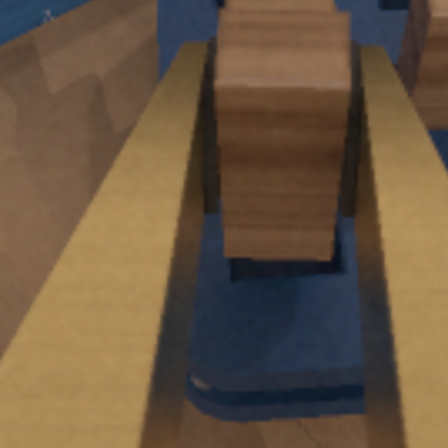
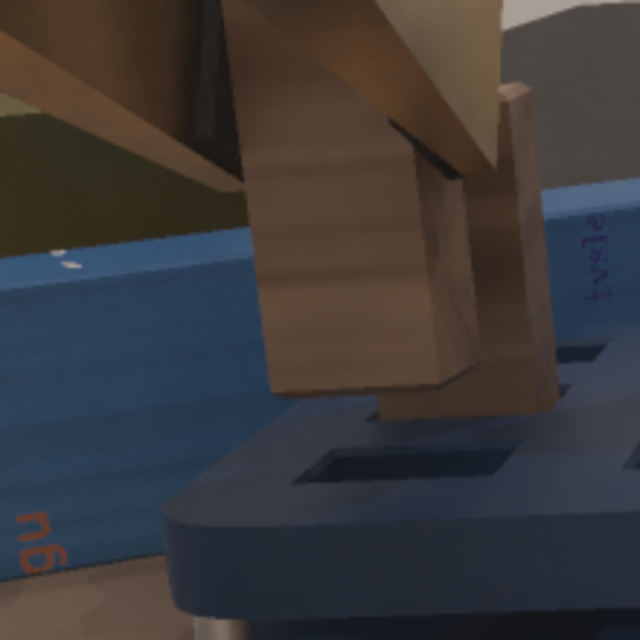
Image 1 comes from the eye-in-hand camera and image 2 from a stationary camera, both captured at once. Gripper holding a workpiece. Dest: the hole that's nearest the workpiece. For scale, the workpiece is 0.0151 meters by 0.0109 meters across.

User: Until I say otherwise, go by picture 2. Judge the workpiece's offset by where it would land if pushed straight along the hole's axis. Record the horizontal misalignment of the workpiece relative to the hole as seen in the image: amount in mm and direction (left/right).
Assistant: 2 mm left
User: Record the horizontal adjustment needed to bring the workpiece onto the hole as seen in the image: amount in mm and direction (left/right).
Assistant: 2 mm right
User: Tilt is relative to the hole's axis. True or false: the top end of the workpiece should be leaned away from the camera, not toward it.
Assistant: False
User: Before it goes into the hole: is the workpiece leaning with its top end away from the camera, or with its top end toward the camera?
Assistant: away
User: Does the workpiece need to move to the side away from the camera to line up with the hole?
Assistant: Yes
